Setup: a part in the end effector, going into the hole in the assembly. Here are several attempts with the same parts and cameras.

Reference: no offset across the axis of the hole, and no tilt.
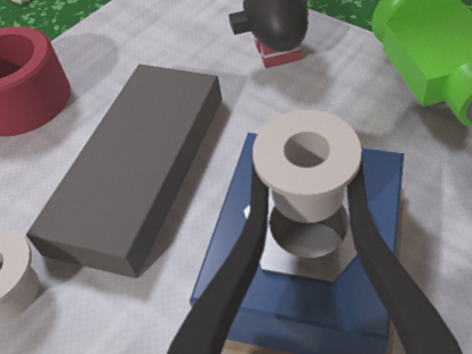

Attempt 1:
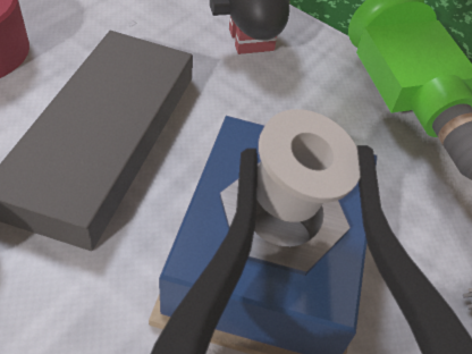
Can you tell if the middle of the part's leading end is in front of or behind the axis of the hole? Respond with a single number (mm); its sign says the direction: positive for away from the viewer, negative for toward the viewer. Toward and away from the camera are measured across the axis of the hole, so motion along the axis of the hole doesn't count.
-2.4
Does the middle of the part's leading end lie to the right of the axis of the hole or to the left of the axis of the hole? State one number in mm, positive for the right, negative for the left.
-0.8
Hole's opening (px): [284, 210]

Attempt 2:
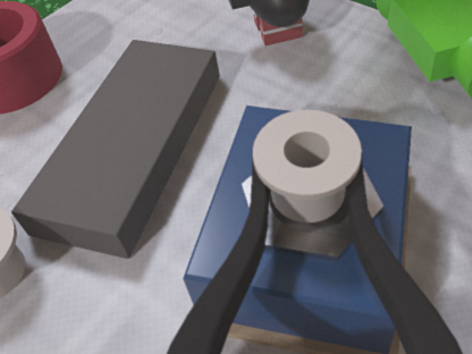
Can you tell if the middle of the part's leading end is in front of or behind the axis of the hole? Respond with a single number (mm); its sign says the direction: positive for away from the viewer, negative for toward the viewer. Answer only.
0.1
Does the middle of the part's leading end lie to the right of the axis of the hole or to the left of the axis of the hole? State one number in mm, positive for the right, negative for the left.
-0.7
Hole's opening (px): [311, 194]

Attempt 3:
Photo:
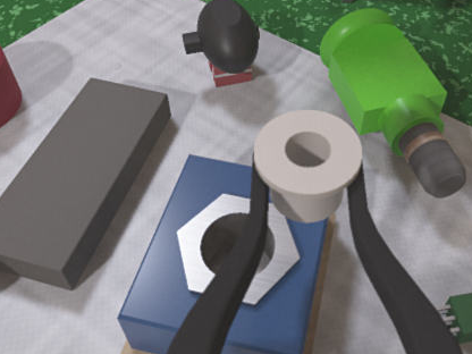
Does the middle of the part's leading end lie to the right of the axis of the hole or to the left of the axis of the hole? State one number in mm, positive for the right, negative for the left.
18.0
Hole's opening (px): [237, 244]

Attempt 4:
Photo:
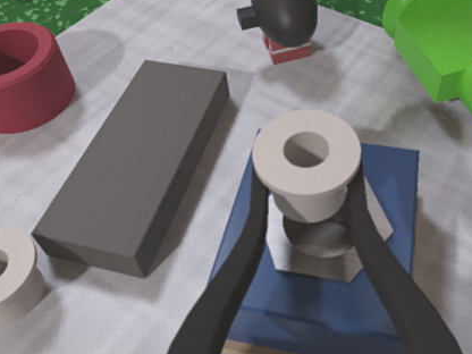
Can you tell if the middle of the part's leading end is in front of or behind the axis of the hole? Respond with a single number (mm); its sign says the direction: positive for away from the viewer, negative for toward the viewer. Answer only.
1.9
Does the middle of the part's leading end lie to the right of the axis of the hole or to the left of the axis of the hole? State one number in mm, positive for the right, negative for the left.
-3.6
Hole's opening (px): [323, 219]

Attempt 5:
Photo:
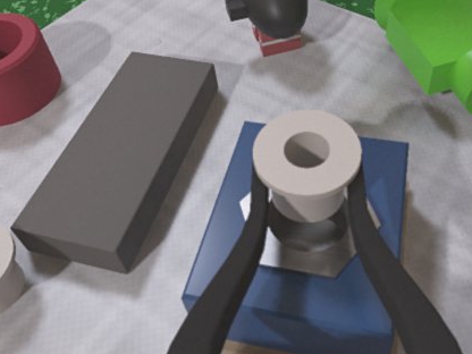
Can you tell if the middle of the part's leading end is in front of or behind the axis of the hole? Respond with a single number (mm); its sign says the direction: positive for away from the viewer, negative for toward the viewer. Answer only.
3.1
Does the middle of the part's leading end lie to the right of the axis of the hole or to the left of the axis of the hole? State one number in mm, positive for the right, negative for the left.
0.0
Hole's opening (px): [308, 213]

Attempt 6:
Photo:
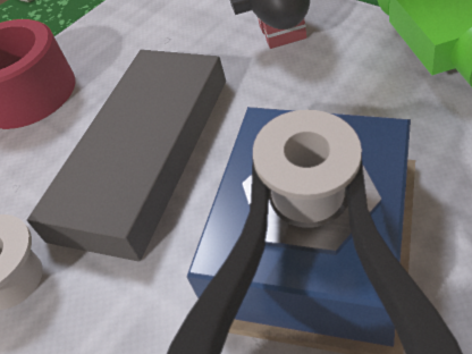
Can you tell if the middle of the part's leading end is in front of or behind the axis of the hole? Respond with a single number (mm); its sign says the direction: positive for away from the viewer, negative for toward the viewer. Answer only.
-1.8
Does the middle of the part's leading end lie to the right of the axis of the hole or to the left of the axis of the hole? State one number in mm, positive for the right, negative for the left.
-0.5
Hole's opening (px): [309, 190]

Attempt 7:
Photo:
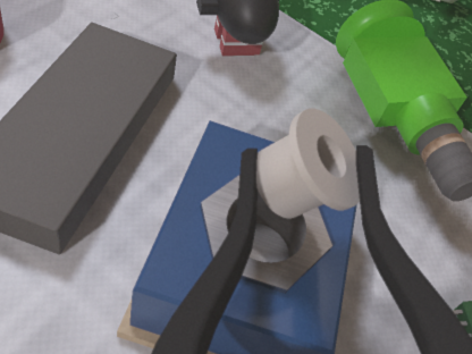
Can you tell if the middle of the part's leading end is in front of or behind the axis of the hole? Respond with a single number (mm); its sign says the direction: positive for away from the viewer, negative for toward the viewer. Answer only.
2.9
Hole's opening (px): [267, 224]
